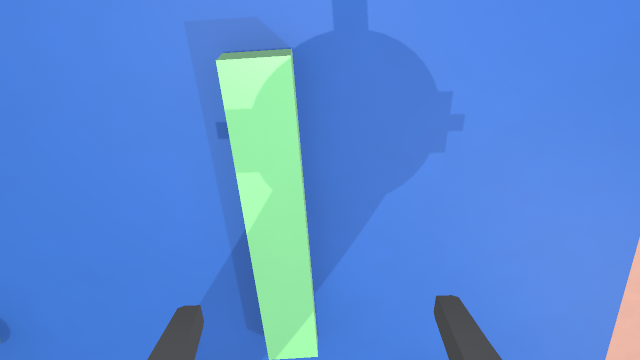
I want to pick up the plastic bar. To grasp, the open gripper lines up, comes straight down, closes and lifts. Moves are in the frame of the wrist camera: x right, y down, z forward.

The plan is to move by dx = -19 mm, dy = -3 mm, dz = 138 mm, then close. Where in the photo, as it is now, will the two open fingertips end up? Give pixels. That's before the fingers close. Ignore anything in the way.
(237, 232) and (339, 228)

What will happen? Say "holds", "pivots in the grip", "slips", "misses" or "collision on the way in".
holds
